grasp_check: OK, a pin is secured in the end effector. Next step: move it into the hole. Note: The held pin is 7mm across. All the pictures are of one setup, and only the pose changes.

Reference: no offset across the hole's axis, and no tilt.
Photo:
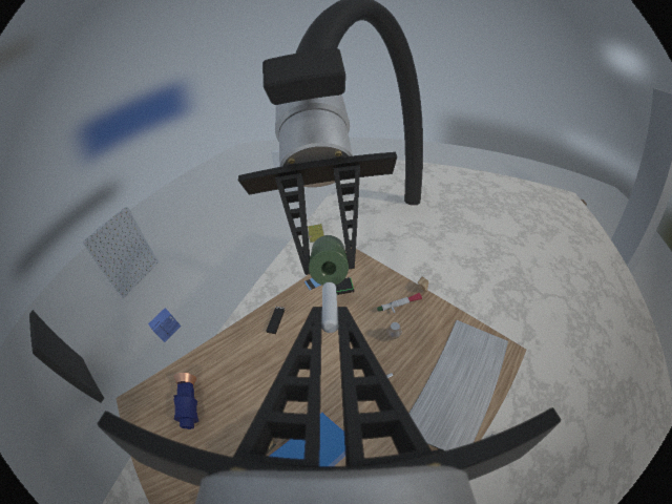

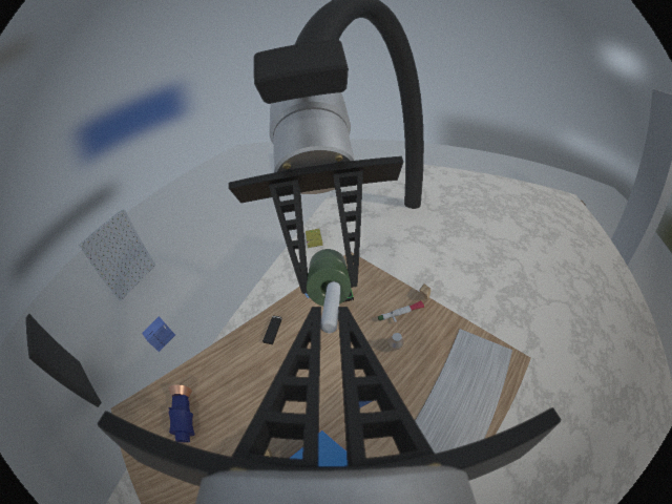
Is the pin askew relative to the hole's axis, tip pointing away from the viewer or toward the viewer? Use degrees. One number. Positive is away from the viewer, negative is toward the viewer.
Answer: -1

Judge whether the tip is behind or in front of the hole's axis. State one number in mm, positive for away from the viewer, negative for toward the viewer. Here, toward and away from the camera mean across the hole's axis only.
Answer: -3.2

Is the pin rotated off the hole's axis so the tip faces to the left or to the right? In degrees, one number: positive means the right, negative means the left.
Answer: 6

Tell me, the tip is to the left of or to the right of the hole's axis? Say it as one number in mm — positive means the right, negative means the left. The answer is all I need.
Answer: 2.8

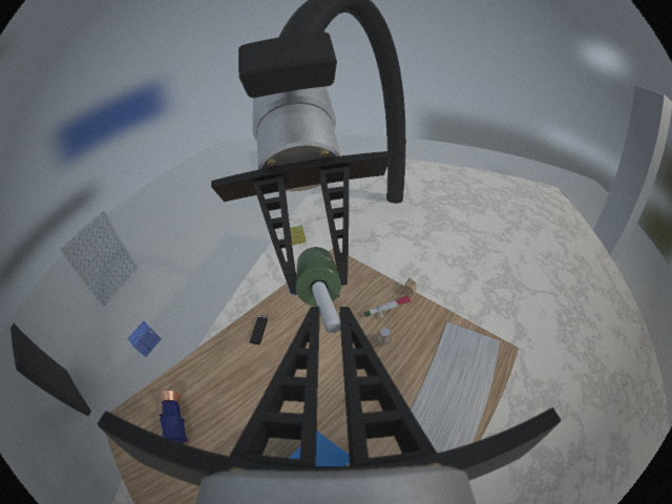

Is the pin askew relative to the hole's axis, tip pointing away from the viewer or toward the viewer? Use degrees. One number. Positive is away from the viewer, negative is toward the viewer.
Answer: -1

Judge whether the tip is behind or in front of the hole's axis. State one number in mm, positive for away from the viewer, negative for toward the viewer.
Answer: -1.7

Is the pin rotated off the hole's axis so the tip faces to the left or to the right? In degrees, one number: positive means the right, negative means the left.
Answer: -7

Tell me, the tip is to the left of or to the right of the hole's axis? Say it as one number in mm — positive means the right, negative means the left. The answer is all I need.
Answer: 0.0

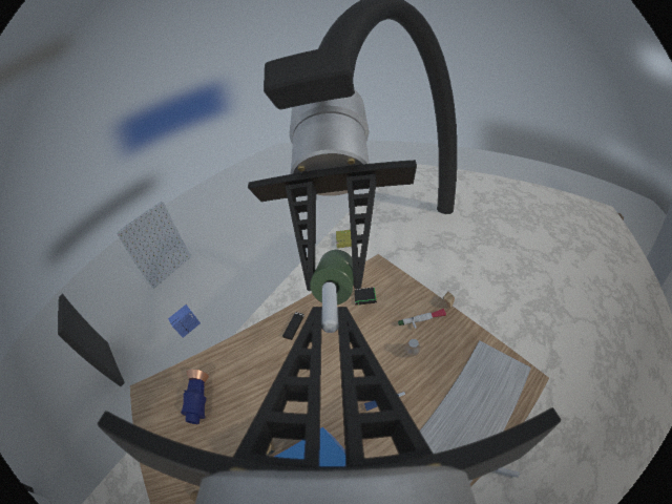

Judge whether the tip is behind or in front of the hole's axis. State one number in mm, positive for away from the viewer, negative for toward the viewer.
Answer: -4.9

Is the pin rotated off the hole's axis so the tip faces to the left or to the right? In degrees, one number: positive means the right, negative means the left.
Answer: -9

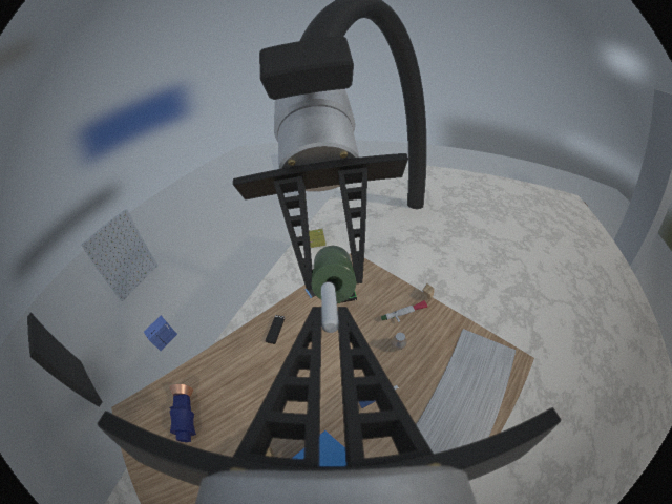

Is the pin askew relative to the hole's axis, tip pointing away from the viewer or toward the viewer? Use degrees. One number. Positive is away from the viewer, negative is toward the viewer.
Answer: 0

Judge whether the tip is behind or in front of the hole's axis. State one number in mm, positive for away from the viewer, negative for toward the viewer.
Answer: -0.5

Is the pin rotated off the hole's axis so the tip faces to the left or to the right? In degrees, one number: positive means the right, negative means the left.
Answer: -1

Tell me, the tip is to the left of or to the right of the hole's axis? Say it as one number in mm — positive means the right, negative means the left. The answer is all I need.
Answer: -3.2

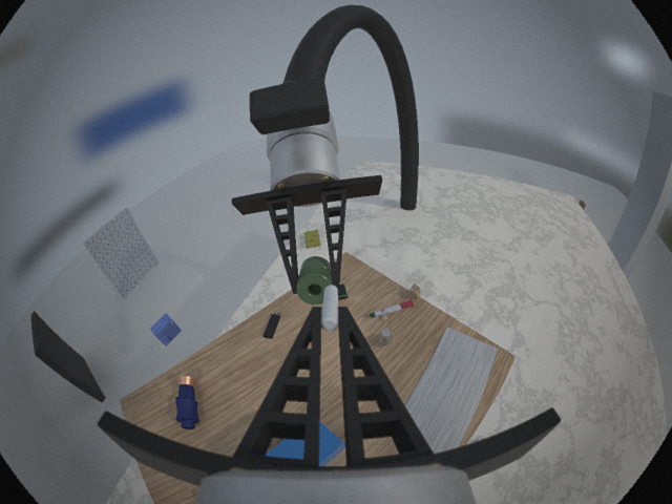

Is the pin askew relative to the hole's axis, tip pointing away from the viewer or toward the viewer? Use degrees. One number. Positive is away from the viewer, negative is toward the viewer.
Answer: 6

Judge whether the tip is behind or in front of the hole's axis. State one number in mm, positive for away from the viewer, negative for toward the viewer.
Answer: -17.6

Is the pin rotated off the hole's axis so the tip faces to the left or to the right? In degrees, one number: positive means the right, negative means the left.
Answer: 3

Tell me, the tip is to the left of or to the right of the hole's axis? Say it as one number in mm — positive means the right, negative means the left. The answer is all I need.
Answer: 9.9

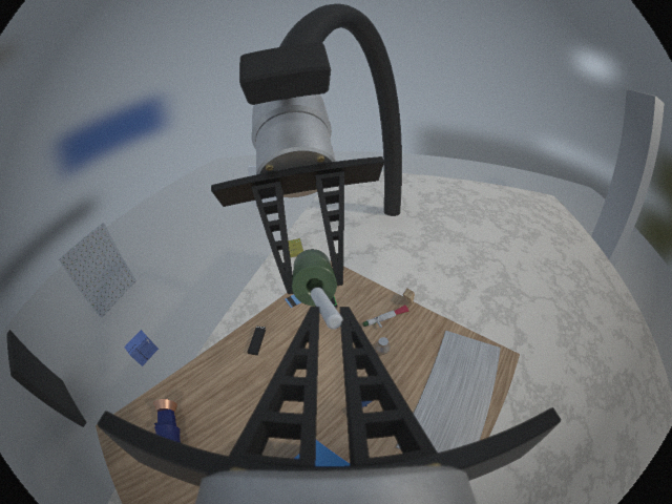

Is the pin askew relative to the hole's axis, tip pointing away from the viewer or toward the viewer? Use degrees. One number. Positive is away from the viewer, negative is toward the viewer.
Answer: 5

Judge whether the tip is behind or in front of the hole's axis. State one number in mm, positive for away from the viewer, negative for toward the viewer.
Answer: 2.1

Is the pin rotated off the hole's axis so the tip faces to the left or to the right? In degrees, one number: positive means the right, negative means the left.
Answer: -10

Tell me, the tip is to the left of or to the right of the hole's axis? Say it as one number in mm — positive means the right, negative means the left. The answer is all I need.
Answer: 0.7

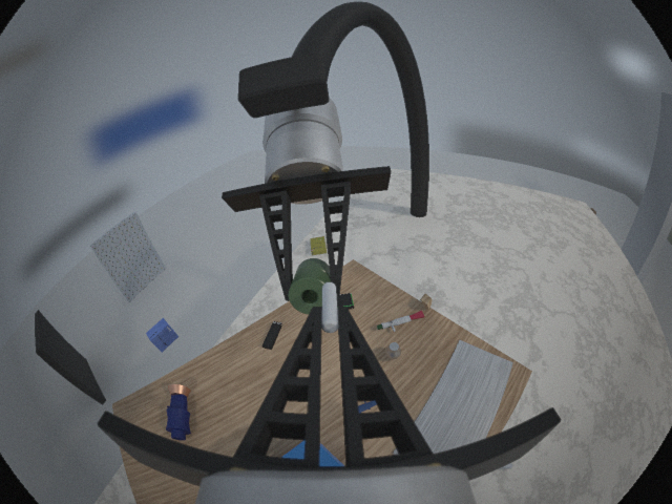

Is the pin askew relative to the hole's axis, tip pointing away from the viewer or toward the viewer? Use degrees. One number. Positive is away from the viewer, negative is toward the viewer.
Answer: -2

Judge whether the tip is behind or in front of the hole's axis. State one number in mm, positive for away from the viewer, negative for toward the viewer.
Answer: -10.6

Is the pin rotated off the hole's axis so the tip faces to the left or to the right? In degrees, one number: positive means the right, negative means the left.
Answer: -3

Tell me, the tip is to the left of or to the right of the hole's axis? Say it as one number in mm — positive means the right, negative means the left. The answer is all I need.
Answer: 9.9
